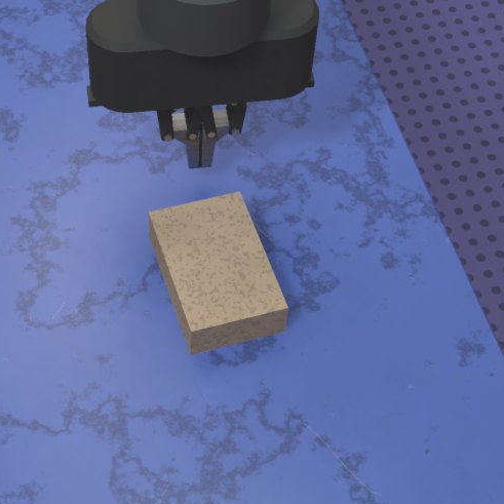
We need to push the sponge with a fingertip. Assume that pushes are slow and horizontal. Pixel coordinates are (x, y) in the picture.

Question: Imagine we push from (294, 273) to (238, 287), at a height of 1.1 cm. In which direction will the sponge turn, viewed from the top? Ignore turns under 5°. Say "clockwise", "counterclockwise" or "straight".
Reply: clockwise
